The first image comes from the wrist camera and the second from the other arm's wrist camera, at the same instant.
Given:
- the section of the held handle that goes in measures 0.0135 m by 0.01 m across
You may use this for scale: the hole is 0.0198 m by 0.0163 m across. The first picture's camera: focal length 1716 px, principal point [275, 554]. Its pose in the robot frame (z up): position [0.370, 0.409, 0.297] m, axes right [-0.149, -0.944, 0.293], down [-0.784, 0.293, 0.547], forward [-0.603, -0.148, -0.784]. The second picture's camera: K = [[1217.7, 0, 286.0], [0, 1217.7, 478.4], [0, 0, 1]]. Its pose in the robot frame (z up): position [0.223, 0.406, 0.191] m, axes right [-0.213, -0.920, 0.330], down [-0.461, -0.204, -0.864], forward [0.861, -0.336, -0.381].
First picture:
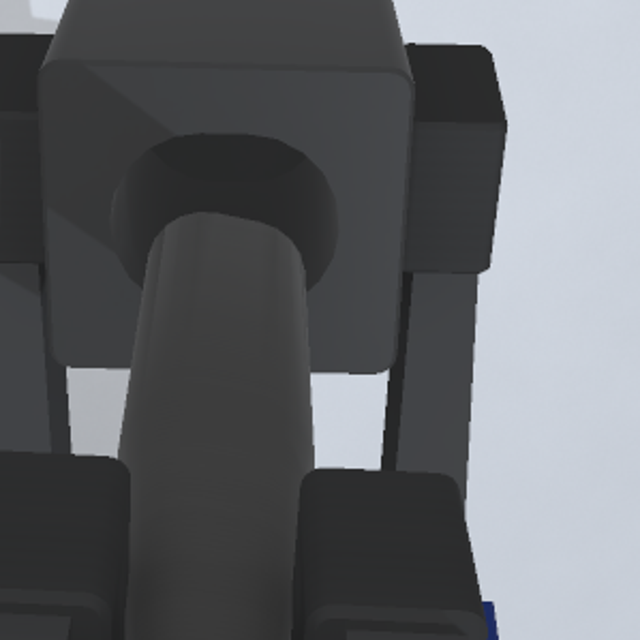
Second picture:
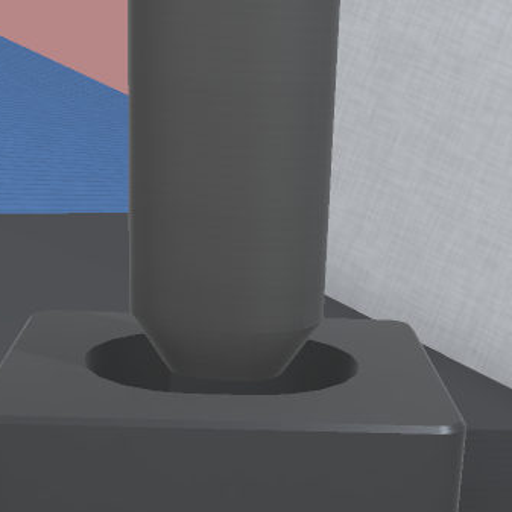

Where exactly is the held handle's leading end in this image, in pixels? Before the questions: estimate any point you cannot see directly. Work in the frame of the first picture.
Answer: [226, 255]
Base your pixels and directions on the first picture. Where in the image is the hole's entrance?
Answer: [224, 226]
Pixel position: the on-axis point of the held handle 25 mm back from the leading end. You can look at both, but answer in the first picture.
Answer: [220, 378]
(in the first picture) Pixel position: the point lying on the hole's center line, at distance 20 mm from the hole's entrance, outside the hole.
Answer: [219, 319]
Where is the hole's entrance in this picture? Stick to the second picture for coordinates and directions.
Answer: [222, 360]
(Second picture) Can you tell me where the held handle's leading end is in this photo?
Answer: [225, 368]
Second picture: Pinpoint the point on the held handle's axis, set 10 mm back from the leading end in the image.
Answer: [228, 225]
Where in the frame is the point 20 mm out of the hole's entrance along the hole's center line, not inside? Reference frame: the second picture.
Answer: [228, 69]
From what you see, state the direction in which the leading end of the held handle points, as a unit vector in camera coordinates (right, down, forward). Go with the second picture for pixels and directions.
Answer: [-0.04, 0.93, 0.36]
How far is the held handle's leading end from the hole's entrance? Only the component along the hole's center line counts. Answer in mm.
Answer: 0 mm
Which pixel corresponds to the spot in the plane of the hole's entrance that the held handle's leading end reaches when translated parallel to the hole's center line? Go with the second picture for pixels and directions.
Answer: [225, 370]
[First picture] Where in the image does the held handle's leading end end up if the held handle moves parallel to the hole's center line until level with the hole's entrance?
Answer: [226, 254]
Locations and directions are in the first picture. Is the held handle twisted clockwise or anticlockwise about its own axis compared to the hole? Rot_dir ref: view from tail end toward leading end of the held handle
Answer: Clockwise
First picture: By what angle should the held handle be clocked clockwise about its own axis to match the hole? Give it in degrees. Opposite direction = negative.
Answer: -11
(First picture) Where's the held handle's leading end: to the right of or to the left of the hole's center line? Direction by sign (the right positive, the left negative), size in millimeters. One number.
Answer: 0
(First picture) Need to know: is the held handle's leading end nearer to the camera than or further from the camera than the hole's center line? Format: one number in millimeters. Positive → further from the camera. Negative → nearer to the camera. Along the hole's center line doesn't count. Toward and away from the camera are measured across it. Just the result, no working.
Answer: 3
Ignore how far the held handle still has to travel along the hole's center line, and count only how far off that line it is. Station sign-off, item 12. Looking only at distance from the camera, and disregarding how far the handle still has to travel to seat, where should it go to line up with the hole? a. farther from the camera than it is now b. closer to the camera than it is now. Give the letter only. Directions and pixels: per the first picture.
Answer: b
